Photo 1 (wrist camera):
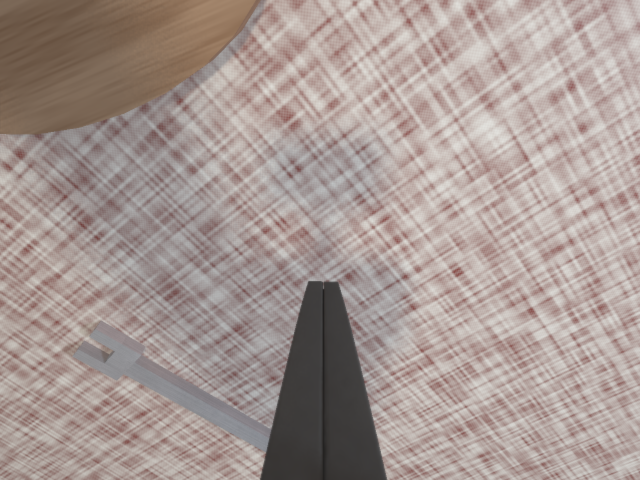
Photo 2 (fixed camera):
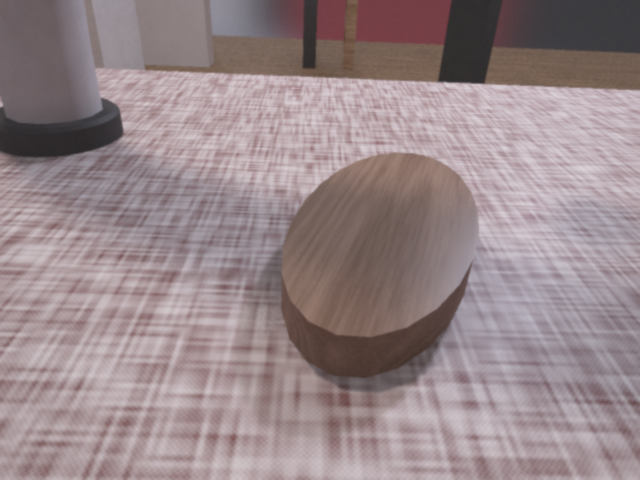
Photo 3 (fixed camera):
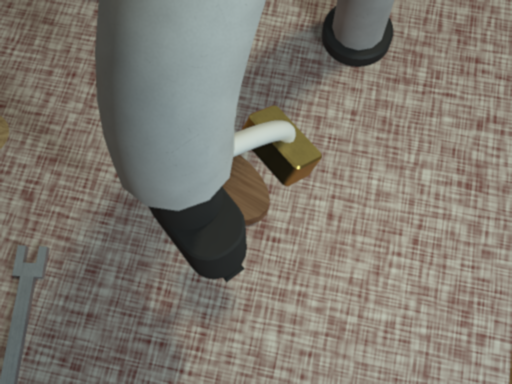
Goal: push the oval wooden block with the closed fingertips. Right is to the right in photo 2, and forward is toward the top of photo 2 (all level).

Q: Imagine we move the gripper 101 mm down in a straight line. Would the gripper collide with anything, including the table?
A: No.
